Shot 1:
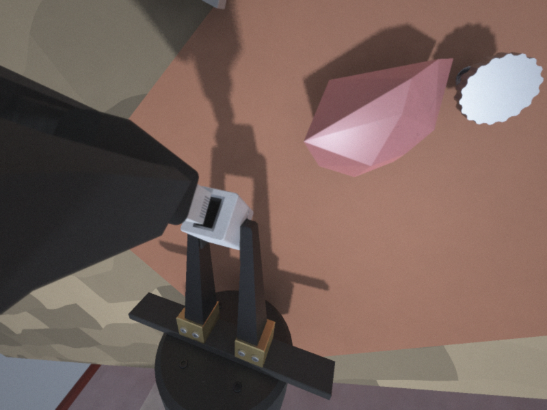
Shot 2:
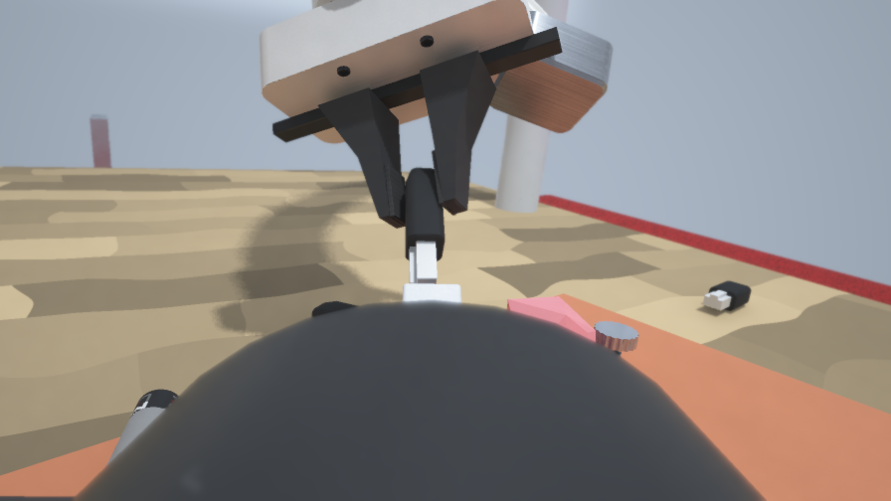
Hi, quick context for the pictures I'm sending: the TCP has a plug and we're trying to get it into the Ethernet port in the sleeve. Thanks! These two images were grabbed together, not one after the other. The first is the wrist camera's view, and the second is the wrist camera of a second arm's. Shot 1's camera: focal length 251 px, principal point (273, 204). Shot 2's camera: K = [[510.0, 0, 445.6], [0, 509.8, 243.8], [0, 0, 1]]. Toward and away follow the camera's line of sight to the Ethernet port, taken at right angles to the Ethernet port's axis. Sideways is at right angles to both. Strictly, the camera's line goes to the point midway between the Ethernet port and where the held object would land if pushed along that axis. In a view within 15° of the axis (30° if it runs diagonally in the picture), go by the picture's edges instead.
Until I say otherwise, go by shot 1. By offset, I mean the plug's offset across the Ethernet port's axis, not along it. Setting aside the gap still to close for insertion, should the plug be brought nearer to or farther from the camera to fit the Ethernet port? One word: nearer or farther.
nearer
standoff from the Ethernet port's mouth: 4.6 mm
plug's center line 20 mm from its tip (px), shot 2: (424, 238)
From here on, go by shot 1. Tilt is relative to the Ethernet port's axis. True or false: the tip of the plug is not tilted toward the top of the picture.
False
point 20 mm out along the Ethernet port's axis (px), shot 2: (430, 250)
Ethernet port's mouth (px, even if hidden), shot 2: (430, 298)
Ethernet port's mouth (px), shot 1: (208, 211)
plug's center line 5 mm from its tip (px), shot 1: (192, 203)
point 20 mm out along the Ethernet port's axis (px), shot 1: (181, 193)
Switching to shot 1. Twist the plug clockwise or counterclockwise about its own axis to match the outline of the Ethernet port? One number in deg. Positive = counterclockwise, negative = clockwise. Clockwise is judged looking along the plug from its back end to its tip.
-2
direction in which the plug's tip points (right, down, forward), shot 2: [0.05, 0.83, -0.55]
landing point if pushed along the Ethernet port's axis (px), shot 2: (426, 298)
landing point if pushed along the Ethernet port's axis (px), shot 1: (205, 211)
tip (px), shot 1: (199, 207)
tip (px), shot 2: (426, 286)
